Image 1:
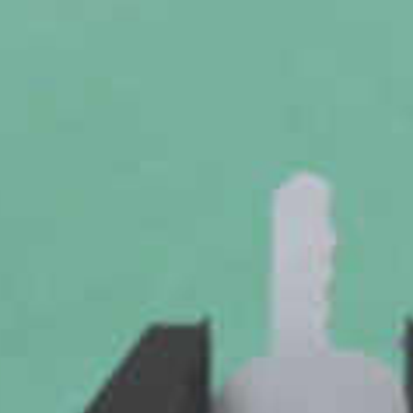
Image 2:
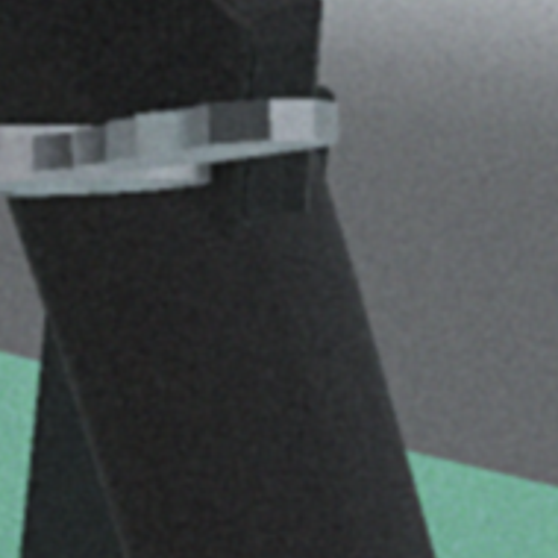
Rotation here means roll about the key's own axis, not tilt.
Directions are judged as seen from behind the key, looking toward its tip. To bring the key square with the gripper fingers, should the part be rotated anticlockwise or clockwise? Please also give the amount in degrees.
clockwise, 8 degrees
